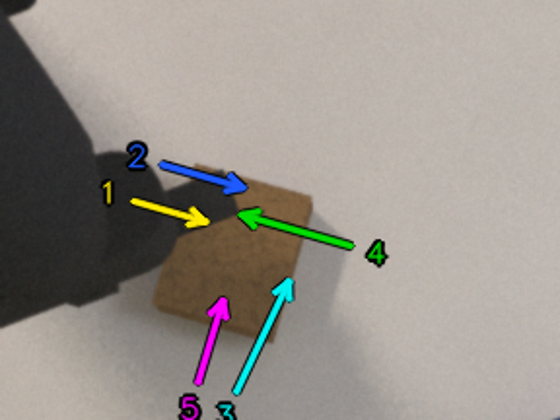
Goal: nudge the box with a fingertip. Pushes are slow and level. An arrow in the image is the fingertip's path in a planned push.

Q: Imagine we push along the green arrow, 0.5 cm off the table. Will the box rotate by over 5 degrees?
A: Yes

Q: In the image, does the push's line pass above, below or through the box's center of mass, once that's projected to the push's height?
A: Above it

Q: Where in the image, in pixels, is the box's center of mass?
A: (234, 254)

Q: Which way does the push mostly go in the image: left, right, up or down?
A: left
